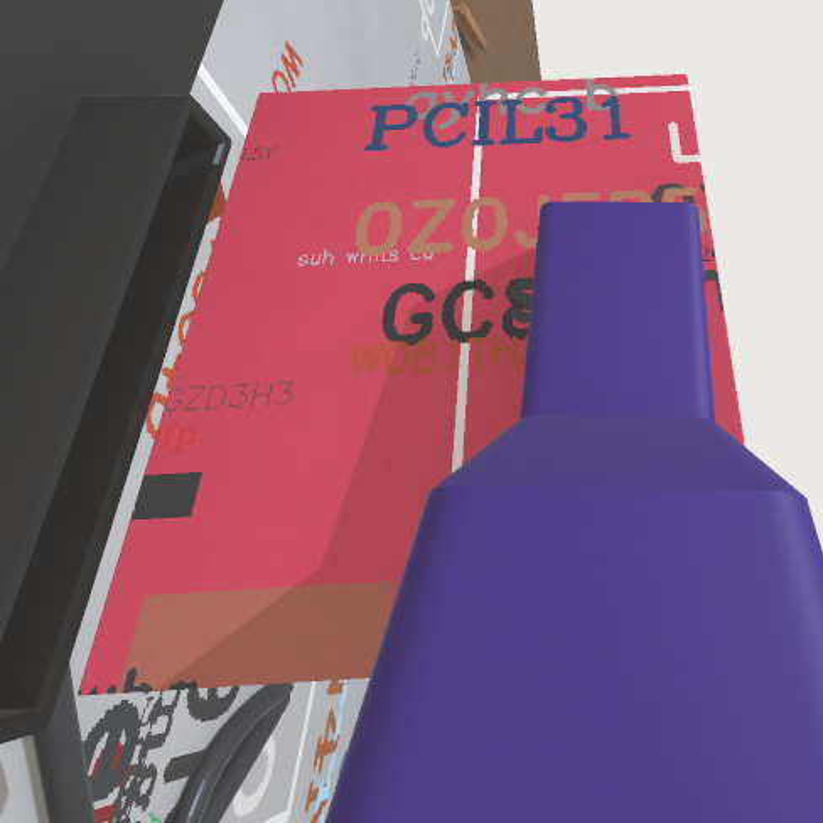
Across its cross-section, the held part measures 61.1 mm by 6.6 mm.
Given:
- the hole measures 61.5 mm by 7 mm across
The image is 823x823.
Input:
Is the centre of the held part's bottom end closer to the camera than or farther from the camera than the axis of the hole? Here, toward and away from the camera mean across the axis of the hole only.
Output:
Closer
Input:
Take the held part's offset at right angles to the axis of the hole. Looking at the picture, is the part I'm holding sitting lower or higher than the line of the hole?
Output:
higher
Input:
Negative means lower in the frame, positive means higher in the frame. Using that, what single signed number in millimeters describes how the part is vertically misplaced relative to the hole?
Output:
+3.2 mm
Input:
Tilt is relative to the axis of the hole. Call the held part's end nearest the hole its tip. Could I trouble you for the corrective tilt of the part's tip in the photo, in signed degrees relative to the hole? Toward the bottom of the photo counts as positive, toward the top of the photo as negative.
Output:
-3°
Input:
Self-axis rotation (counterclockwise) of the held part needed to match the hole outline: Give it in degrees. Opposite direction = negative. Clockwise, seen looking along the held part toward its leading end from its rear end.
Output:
4
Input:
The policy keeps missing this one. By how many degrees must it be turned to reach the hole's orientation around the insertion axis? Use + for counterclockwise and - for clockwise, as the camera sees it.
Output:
4°
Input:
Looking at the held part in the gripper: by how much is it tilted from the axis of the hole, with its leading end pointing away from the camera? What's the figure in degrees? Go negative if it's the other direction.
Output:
-1
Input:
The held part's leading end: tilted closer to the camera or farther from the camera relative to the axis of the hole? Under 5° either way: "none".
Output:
none
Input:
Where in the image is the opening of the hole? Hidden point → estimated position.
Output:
(128, 364)
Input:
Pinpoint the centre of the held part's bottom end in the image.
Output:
(206, 333)
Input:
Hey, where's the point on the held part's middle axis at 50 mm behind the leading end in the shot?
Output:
(683, 309)
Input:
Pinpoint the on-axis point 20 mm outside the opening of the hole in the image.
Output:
(312, 364)
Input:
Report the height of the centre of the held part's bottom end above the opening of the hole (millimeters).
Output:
9.8 mm
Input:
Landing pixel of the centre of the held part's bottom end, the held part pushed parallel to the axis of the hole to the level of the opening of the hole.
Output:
(113, 334)
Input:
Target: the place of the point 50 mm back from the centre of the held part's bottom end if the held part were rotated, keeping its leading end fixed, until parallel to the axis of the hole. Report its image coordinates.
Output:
(685, 332)
